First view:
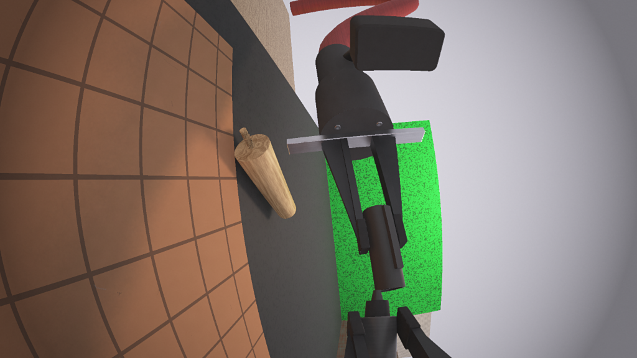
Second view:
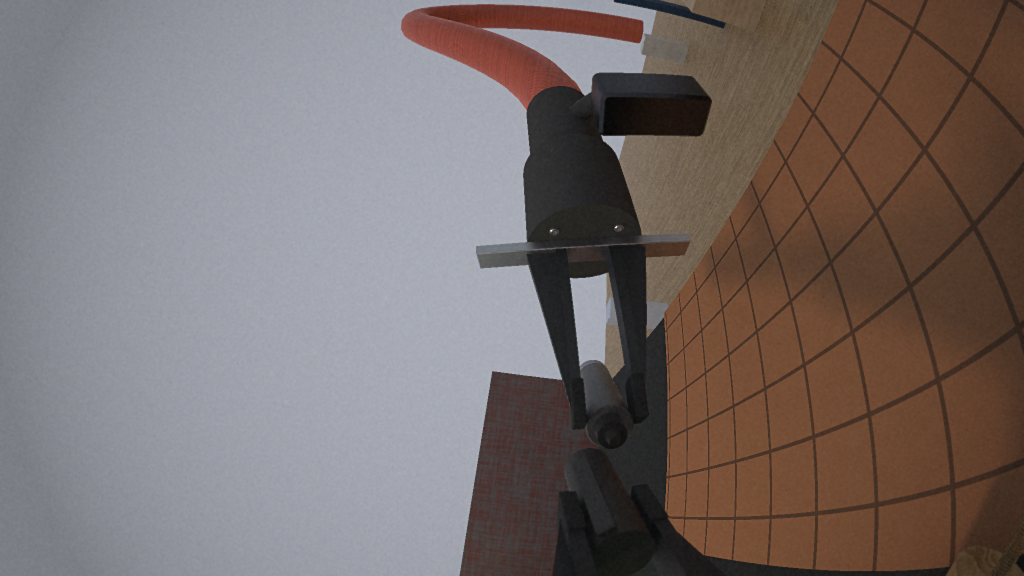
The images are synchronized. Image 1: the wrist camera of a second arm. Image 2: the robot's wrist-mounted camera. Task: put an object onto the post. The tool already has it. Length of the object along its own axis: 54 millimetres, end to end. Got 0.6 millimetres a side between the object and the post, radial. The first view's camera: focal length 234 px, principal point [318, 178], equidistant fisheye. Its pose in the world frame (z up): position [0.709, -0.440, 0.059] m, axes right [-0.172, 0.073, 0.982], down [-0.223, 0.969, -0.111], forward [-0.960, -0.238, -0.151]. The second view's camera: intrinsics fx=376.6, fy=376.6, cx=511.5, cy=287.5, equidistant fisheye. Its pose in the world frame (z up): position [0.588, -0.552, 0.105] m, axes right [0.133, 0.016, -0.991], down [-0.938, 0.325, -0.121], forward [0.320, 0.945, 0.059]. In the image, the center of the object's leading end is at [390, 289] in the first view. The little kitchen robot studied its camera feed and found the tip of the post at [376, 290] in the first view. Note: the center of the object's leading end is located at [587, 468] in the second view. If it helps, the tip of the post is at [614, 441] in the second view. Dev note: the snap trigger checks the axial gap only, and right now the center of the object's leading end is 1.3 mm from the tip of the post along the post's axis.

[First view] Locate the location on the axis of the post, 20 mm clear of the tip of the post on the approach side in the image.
[375, 256]

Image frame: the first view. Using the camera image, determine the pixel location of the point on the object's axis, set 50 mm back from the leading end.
[376, 215]

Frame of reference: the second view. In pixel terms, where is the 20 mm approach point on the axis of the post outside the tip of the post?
[622, 465]

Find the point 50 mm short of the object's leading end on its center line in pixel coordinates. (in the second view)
[620, 548]

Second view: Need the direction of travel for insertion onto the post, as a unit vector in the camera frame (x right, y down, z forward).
[0.12, -0.03, 0.99]

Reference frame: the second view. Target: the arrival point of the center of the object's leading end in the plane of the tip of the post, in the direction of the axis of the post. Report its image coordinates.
[586, 466]

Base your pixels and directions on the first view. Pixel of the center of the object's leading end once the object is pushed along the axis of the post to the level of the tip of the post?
[390, 291]

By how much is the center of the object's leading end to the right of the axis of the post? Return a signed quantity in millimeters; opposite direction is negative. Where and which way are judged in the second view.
-13

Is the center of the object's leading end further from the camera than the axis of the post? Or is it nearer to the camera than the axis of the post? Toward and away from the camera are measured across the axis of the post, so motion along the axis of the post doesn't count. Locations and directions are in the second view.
further

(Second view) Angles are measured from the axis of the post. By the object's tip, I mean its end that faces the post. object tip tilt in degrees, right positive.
-7

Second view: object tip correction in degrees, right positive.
7
